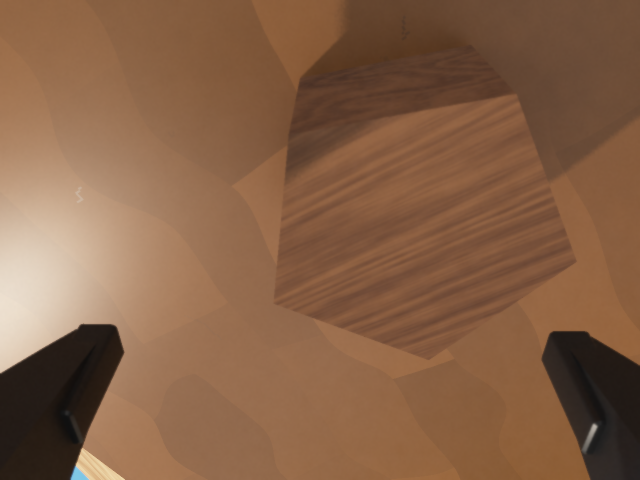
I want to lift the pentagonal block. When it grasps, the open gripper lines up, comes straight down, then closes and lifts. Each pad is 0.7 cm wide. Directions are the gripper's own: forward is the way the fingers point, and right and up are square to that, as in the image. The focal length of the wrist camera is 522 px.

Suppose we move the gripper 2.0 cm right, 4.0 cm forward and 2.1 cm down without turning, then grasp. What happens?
It slips out as the fingers close.

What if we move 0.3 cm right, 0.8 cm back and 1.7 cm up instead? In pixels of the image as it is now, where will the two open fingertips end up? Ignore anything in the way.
(105, 304) and (597, 311)

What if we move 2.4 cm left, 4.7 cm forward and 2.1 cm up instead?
(79, 164) and (419, 166)
